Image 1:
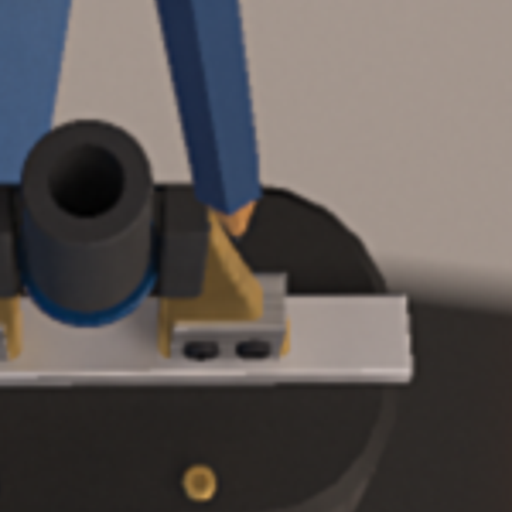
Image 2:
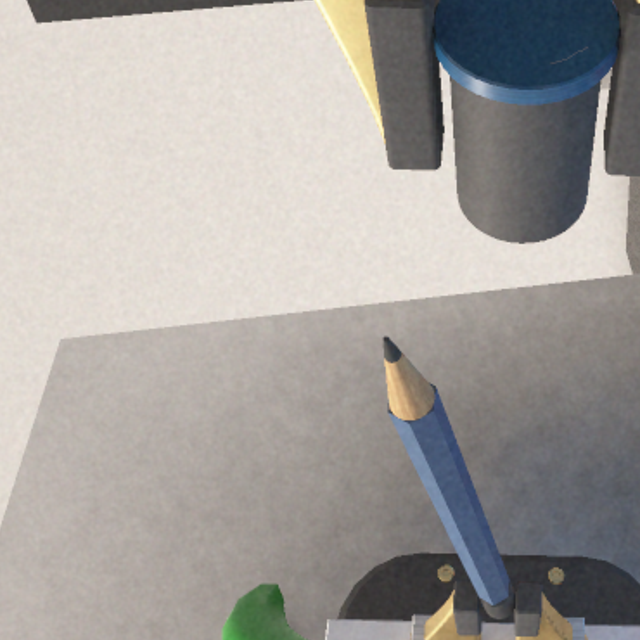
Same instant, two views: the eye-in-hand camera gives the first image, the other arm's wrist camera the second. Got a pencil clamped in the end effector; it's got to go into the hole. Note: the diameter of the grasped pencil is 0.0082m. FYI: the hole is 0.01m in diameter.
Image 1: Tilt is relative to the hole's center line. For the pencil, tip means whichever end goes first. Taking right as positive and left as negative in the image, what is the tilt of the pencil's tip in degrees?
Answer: 6.6°

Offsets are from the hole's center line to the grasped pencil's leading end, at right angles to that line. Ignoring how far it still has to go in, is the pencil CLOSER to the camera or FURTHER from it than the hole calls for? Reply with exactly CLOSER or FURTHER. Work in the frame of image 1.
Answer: CLOSER

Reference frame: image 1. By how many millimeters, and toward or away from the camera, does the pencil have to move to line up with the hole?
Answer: 11.9 mm away from the camera.

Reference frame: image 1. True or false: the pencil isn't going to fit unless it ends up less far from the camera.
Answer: False

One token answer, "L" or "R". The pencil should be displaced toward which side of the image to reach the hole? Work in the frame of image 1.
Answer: L

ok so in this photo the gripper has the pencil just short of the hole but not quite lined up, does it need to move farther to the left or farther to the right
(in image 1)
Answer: farther to the left
